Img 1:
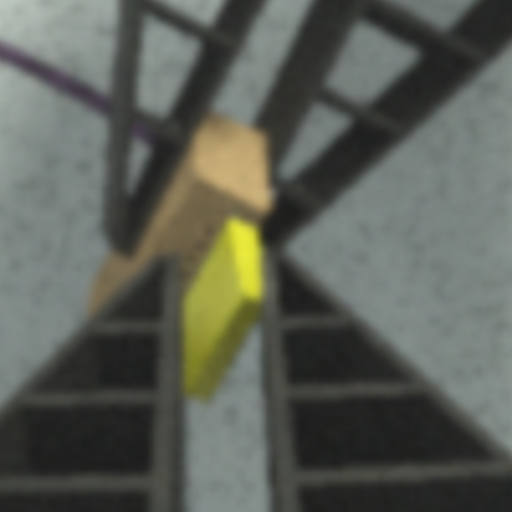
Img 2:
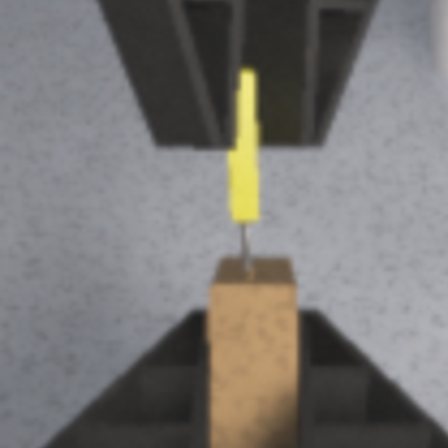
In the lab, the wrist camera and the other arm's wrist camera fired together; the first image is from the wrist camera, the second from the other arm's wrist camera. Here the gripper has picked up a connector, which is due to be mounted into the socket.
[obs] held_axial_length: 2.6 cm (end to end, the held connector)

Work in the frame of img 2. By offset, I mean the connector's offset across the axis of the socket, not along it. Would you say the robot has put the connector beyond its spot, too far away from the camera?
No

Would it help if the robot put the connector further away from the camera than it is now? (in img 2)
Yes

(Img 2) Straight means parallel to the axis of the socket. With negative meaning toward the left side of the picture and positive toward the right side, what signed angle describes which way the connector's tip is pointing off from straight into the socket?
+3°

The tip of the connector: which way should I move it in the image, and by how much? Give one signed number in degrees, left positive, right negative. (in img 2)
3°

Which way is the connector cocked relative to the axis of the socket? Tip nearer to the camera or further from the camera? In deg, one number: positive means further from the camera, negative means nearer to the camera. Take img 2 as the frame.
3

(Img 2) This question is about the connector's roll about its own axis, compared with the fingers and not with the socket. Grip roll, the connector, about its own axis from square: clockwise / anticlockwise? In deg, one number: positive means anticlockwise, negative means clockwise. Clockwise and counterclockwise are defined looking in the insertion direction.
-28

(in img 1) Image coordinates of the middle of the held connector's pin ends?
[210, 250]

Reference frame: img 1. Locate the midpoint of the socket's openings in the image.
[187, 268]

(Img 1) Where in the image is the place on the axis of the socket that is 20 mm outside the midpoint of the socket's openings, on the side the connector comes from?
[186, 348]

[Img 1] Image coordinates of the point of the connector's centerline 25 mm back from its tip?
[225, 347]

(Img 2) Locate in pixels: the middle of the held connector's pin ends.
[246, 260]

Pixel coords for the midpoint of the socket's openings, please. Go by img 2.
[252, 273]

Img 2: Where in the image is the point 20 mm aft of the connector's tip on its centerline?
[239, 113]

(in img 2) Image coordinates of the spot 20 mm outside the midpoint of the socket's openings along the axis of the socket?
[252, 130]

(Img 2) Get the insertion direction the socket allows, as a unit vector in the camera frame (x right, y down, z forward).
[0.00, 1.00, 0.09]

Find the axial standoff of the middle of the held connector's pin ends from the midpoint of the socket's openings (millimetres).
2.4 mm

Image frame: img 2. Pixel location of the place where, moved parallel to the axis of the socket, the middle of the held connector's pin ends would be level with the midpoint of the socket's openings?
[246, 277]

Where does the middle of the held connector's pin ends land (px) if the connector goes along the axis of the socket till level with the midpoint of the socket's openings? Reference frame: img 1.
[210, 241]

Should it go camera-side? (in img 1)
No.

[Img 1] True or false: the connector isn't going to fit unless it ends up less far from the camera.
False
